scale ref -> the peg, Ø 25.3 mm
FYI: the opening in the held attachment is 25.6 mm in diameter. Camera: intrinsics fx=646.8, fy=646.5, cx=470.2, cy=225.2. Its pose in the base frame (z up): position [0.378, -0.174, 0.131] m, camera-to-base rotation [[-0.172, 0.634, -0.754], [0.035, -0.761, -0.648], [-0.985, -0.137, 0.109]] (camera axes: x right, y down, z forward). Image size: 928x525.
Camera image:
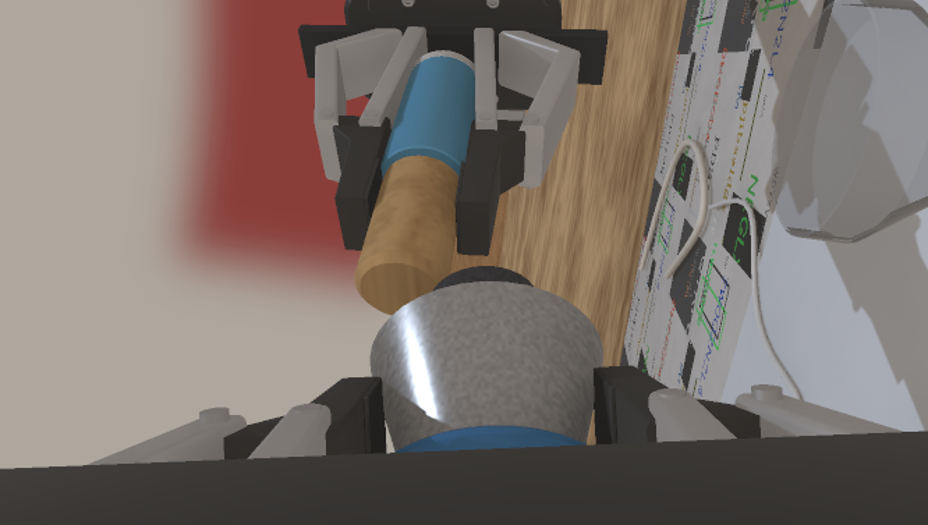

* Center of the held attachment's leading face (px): (484, 307)
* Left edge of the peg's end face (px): (360, 285)
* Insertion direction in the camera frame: [0.08, -0.66, 0.74]
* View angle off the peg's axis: 48.8 degrees
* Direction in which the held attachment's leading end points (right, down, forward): [-0.02, -0.61, 0.79]
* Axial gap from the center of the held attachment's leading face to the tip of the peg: 3 mm
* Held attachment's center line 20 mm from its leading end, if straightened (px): (478, 371)
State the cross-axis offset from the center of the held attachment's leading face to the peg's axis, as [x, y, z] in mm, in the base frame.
[2.1, 0.4, 22.5]
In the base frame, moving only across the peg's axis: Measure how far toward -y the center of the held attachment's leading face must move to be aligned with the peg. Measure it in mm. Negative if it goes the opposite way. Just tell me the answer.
0
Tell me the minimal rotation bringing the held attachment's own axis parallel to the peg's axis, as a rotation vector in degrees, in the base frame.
[-1, -5, -4]
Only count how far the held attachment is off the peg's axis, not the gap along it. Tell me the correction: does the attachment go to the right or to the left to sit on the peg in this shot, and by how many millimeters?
To the left, 23 millimeters
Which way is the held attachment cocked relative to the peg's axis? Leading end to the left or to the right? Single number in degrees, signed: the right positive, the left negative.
-5.0
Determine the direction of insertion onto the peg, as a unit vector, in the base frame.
[-1.00, 0.03, 0.09]
